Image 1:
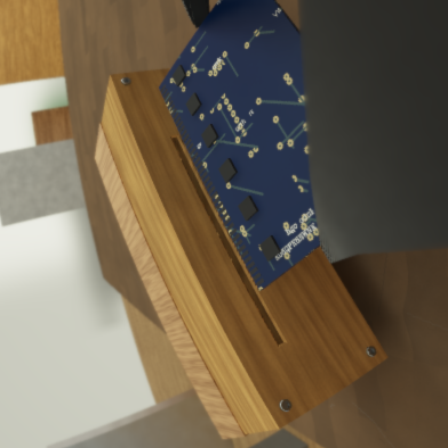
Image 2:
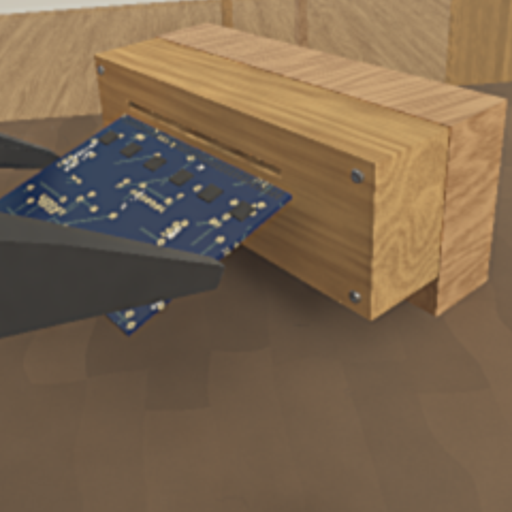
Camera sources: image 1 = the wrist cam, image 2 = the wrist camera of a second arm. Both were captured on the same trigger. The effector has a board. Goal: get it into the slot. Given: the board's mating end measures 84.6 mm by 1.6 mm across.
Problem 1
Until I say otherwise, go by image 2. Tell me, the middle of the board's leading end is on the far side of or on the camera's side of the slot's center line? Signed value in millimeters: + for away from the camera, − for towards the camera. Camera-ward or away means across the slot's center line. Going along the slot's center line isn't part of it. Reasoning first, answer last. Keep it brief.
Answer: Image 2: leading end at [198, 150], slot at [194, 134]
Image 1: leading end at [202, 178], slot at [221, 232]
Let g be the gap along the axis, d the offset away from image 2's camera, and s the offset downward in image 2
s ≈ 5.3 mm
In image 2 it looks 0.5 mm out along the axis: 0.85 g + 0.53 d - 0.01 s = 0.5
In image 1 it looks -15.3 mm across the axis (right is positive): 0.99 d + 0.1 s = -15.3
Solving: g = 10.6 mm, d = -16.0 mm
Answer: -16.0

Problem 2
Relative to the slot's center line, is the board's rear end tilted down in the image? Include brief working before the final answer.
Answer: Leading end at [198, 150]
30 mm back along its center line: [124, 204]
If it were straight, that would be at [117, 181]
The difference has a component of 24.6 px down in the image
At about 3.35 px/mm, that's 24.6 / 3.35 = 7.3 mm
Its rear end leans asin(7.3 / 30) = 14° that way, so its leading end points up in the image
Answer: Yes

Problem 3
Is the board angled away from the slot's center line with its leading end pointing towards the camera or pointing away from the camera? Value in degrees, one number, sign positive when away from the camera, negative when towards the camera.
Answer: -8

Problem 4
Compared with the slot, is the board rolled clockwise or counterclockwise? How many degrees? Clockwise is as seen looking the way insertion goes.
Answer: Clockwise, 1 deg

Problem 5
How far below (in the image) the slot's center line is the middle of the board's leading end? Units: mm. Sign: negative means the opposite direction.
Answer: 5.3

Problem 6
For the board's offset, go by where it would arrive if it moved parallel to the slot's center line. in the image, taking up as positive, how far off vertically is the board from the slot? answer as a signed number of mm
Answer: -5.3 mm
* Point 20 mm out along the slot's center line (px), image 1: [241, 203]
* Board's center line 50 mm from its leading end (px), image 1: [294, 71]
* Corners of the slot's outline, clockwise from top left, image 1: [173, 139], [178, 138], [282, 337], [277, 340]
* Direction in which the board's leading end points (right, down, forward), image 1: [-0.62, 0.62, 0.49]
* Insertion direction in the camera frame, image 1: [-0.43, 0.58, 0.69]
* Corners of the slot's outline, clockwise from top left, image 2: [130, 102], [275, 168], [275, 175], [131, 108]
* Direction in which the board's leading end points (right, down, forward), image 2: [0.73, -0.54, 0.41]
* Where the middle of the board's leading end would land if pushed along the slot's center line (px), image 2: [223, 140]
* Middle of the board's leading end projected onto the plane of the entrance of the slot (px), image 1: [194, 194]

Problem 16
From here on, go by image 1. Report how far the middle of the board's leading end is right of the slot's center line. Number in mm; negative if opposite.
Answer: -14.6
